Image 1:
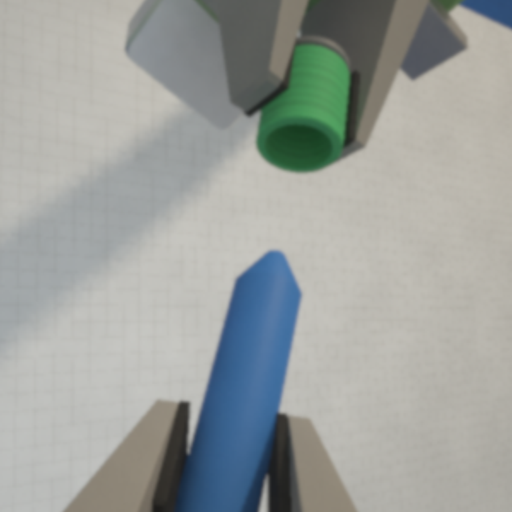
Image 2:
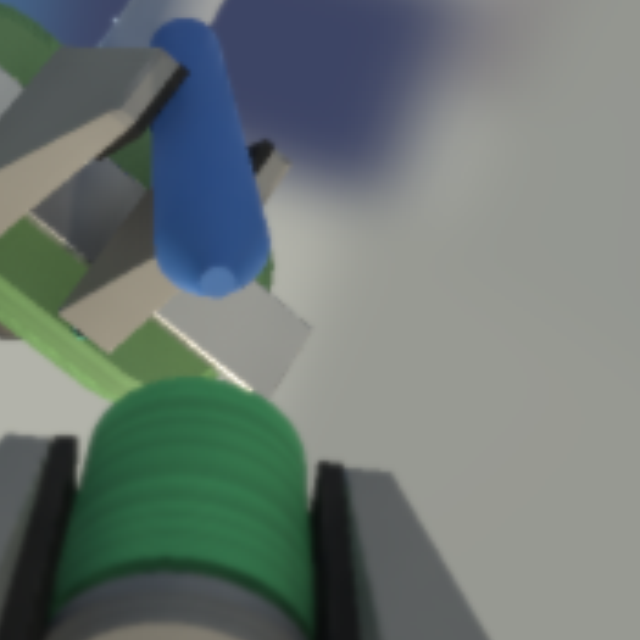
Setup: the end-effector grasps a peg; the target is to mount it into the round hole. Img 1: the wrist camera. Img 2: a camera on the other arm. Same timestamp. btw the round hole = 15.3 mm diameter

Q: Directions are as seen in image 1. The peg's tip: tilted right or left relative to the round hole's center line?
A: Right
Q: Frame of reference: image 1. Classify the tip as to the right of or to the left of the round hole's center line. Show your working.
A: Tip at [276, 254], round hole at [298, 147]
Gap along the axis ≈ 25.8 mm
Pushed straight in, it lands at [290, 154]
Its miss has a component of 6.8 px left
Scale that way ≈ 4.4 px/mm
Offset = 6.8 / 4.4 = 1.5 mm
=> Left
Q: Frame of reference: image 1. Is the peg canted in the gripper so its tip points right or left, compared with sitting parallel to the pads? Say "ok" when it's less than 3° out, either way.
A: Right
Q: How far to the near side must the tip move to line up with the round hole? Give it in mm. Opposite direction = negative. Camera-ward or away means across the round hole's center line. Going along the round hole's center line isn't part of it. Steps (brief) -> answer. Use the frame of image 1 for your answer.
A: Image 1: tip at [276, 254], round hole at [298, 147]
Image 2: tip at [217, 282], round hole at [196, 462]
Let g be the gap along the axis, d the offset away from image 1's camera, and s the offset to the right in image 1
s ≈ -1.6 mm
In image 1 it looks 21.9 mm out along the axis: 0.79 g + 0.62 d + 0.01 s = 21.9
In image 2 it looks 0.5 mm across the axis (right is positive): 0.64 d + 0.77 s = 0.5
Solving: g = 25.6 mm, d = 2.7 mm
=> 2.7
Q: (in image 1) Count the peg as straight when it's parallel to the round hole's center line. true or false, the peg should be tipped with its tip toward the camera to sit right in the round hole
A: true
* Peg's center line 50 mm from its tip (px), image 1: [216, 508]
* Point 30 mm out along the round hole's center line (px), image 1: [281, 269]
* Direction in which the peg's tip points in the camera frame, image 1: [0.24, -0.88, 0.42]
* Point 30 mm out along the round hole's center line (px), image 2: [213, 285]
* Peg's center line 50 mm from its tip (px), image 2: [194, 120]
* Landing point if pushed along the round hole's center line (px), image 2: [204, 436]
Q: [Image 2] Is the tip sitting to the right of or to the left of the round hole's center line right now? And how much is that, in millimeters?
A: Right, 0.5 mm
